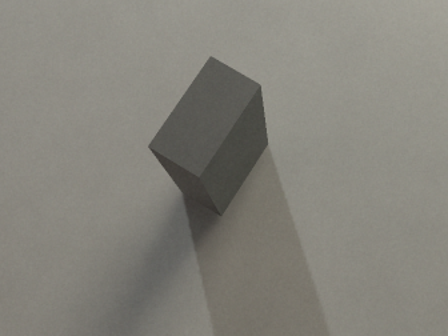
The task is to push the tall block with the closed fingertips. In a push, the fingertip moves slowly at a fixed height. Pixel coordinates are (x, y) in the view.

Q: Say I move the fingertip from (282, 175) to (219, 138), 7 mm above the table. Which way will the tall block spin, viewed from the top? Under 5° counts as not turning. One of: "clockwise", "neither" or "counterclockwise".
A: counterclockwise
